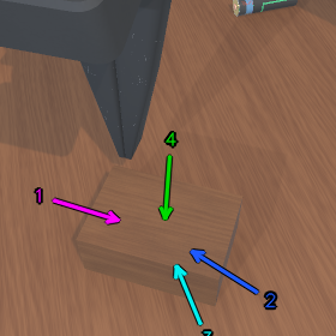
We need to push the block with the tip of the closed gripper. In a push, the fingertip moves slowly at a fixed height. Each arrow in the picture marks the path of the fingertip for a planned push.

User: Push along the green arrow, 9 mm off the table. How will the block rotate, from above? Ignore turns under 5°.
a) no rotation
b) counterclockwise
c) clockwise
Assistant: a
